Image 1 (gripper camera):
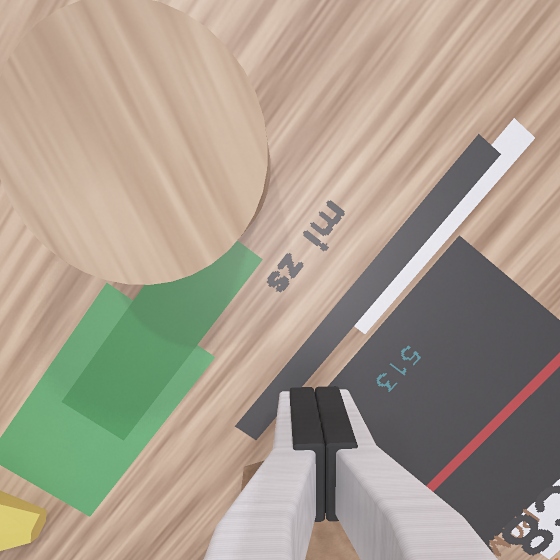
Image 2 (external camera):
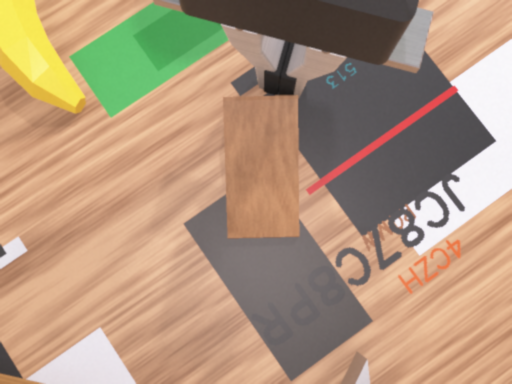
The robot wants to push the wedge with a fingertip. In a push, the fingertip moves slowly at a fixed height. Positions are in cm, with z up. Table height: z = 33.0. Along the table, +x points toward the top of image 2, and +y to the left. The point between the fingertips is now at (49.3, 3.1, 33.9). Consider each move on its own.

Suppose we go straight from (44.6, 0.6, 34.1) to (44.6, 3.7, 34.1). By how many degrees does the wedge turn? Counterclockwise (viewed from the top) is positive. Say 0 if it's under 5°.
-15

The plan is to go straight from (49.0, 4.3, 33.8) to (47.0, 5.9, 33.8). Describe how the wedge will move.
It slides, and turns counterclockwise by about 20° (seen from above).

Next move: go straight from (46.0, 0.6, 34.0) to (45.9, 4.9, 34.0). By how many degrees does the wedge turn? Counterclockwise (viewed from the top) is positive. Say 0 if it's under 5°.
24

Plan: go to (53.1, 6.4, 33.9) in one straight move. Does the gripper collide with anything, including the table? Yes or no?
No

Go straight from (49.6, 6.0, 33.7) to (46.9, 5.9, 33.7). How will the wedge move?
It slides, and turns counterclockwise by about 15° (seen from above).

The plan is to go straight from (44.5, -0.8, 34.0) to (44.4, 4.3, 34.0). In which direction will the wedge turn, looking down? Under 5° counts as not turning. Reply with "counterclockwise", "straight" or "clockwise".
clockwise

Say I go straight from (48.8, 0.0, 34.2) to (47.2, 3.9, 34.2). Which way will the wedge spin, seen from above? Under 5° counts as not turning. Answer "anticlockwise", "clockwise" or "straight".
anticlockwise

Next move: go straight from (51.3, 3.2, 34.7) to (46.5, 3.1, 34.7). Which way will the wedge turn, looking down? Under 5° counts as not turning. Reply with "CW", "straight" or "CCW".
CW

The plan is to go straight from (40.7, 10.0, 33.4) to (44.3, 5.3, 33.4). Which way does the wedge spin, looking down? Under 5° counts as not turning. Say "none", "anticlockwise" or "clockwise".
anticlockwise

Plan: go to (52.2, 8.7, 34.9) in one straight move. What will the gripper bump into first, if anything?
Nothing

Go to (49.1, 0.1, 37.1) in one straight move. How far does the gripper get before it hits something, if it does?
All the way
